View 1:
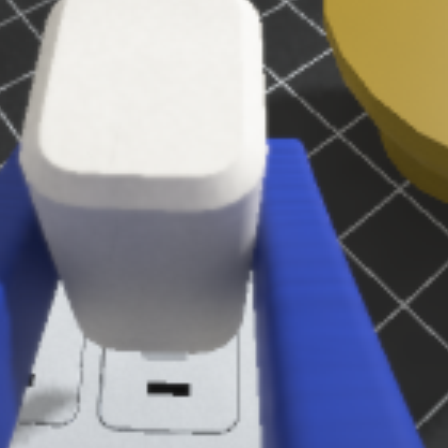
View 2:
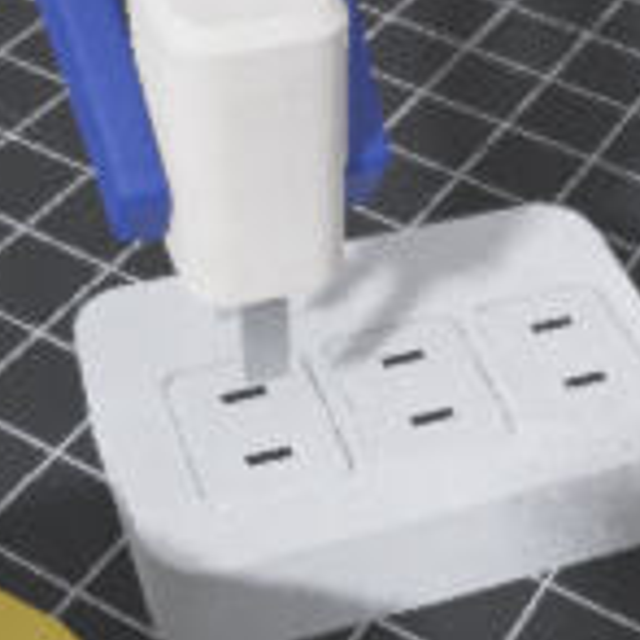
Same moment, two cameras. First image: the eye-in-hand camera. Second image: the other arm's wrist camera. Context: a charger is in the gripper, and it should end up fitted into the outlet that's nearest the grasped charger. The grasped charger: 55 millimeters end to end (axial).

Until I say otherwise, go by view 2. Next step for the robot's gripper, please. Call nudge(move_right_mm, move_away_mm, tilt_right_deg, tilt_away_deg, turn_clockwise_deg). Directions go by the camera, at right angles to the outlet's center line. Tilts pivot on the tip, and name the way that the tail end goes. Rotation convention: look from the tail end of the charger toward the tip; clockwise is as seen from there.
nudge(0.0, 0.2, 0, 0, 0)
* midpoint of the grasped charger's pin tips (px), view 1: (166, 316)
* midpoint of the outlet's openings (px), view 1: (170, 352)
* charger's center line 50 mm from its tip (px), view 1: (149, 106)
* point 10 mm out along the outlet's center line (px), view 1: (168, 331)
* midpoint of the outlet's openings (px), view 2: (256, 425)
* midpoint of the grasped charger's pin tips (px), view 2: (252, 346)
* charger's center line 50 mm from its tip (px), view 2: (234, 10)
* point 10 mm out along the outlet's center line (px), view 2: (253, 376)
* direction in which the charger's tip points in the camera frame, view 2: [-0.07, 0.60, 0.80]
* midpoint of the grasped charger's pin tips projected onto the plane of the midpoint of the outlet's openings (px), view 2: (256, 426)
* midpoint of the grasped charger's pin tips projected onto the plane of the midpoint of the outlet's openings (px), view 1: (170, 351)
